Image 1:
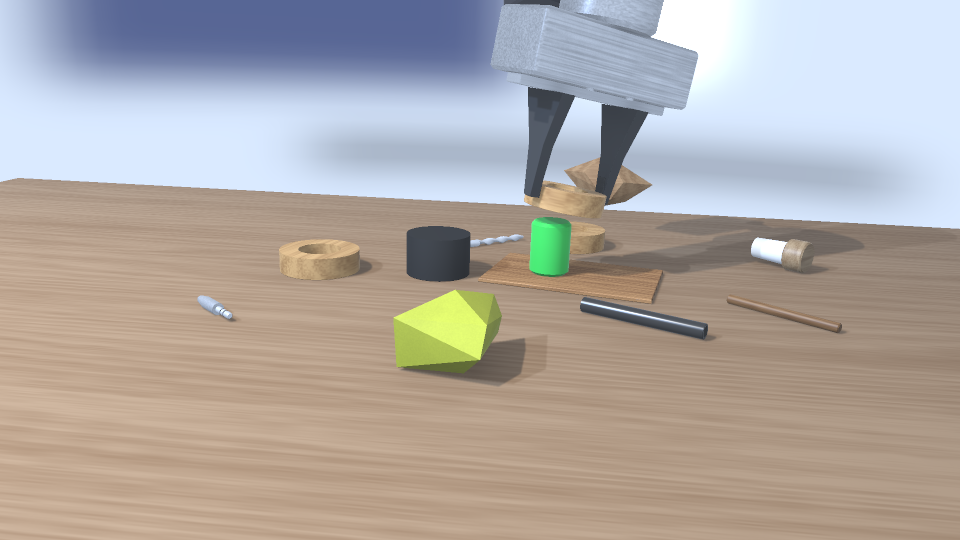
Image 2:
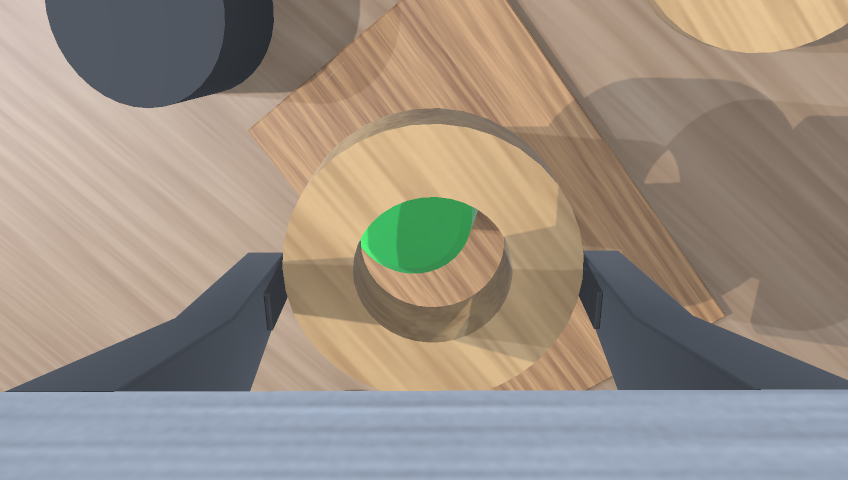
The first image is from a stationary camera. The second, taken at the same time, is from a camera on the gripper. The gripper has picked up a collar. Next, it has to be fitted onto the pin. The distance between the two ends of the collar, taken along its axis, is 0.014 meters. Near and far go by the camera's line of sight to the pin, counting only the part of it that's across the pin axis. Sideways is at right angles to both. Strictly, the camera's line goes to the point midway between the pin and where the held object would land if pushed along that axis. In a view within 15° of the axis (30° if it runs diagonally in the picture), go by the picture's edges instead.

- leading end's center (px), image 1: (562, 208)
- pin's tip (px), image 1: (551, 220)
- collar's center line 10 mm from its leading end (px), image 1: (565, 193)
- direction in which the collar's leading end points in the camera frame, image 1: [-0.20, 0.96, 0.22]
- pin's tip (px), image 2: (407, 217)
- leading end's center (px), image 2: (432, 243)
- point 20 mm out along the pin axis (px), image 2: (384, 251)
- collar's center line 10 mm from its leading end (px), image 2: (432, 264)
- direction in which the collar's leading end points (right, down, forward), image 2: [0.01, -0.37, 0.93]
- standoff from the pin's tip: 7.6 mm
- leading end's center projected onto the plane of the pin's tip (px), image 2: (438, 230)
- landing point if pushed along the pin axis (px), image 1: (561, 220)
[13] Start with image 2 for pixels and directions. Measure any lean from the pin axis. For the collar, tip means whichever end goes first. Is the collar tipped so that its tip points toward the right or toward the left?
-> Its tip points toward the left.
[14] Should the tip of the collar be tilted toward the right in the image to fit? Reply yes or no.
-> yes
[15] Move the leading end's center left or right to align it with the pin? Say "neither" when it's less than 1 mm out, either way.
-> left
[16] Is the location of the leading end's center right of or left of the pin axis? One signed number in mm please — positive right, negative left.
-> 6.7
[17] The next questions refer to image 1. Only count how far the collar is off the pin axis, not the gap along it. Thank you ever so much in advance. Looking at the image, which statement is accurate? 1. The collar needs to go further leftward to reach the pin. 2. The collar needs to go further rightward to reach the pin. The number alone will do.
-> 1
